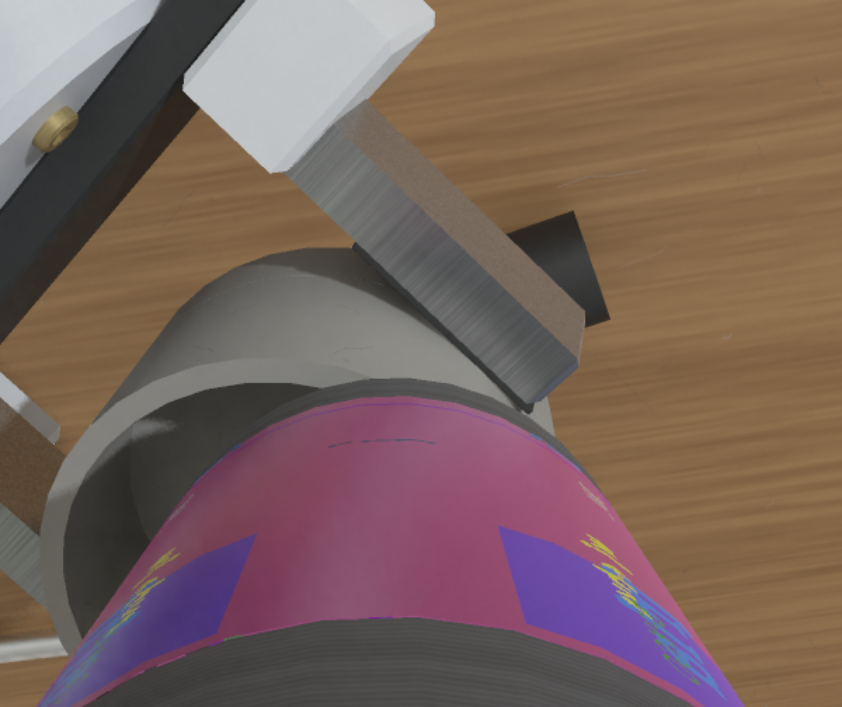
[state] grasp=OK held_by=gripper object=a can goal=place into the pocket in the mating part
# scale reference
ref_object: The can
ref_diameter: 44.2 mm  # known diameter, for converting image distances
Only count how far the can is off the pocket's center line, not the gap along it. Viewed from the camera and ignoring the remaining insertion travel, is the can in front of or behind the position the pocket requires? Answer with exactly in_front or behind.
in_front
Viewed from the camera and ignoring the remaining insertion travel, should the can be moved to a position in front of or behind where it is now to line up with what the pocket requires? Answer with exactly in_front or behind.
behind
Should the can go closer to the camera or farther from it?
Farther
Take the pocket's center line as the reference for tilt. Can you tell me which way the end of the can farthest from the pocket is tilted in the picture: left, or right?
Right
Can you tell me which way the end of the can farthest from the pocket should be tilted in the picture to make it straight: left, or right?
Left
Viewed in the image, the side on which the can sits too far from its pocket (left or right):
Right
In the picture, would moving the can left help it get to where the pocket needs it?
Yes
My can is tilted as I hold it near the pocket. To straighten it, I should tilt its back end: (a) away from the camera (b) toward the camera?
a
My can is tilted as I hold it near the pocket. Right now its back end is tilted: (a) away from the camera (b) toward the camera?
b
